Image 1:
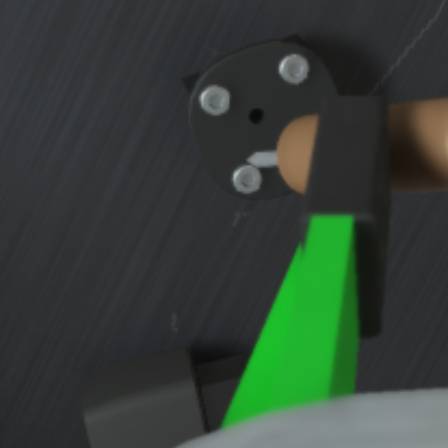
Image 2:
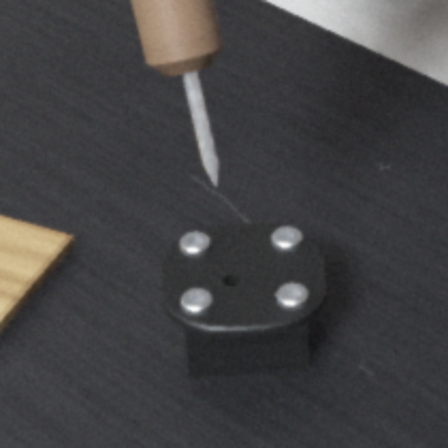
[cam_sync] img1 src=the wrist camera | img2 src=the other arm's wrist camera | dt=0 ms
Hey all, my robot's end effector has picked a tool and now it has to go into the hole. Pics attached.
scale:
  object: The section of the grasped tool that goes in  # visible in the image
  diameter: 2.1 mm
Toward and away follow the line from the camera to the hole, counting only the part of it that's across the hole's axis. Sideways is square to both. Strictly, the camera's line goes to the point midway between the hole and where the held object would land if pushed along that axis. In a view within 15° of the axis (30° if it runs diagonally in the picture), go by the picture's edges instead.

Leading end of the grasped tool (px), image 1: [248, 160]
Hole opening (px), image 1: [257, 116]
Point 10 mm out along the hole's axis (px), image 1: [267, 134]
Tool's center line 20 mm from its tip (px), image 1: [319, 154]
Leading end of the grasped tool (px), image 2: [216, 185]
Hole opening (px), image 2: [231, 280]
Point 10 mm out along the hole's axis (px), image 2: [227, 227]
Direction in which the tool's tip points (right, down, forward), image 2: [0.21, 0.92, 0.33]
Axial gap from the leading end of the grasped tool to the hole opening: 20.9 mm
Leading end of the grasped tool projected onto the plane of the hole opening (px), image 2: [224, 301]
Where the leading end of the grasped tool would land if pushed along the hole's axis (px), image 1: [227, 120]
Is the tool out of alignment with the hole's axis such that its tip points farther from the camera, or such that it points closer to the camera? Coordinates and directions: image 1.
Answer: Farther
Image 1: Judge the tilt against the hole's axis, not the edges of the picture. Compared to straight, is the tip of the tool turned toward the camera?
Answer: No
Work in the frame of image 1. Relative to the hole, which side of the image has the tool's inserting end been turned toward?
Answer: Left
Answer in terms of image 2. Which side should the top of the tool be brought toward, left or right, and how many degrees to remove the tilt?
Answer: Right, 9°
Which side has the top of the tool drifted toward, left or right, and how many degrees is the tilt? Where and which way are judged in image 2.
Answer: Left, 9°
